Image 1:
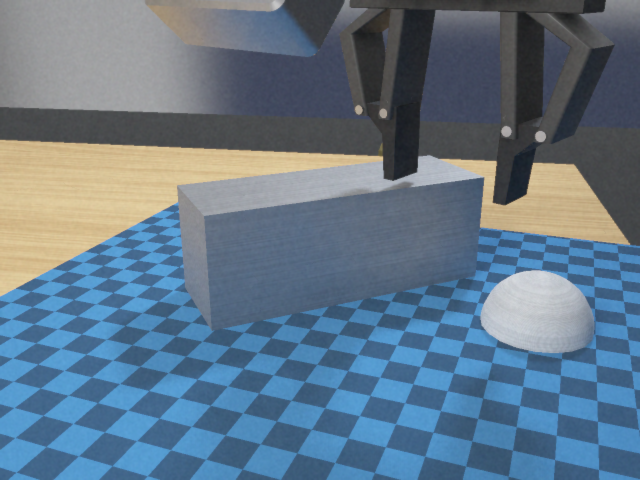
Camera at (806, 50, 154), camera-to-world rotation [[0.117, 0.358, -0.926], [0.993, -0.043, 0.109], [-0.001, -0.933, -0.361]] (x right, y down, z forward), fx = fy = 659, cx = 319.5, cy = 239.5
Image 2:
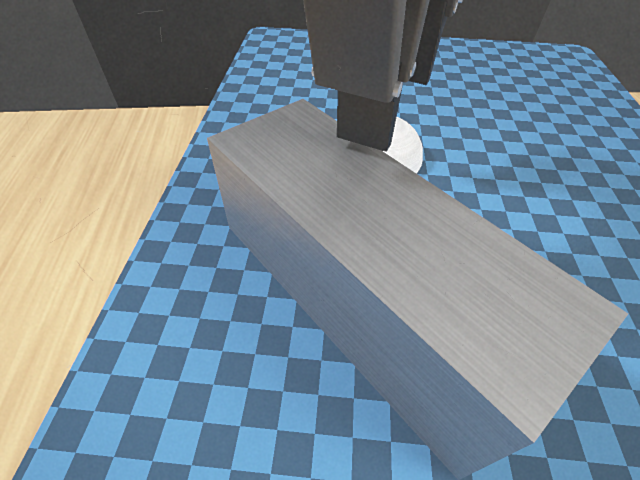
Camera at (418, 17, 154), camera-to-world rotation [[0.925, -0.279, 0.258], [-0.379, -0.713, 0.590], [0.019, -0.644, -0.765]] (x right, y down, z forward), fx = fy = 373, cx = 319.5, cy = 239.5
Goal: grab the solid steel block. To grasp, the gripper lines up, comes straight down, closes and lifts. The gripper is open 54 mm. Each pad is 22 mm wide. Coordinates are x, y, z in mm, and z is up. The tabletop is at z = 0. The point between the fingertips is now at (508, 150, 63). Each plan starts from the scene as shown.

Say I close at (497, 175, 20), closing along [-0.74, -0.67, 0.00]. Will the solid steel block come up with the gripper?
No.

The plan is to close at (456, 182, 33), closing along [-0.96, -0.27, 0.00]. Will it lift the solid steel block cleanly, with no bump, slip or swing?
No

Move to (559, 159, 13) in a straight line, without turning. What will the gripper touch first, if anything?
The solid steel block

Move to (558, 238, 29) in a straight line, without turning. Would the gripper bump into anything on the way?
Yes.
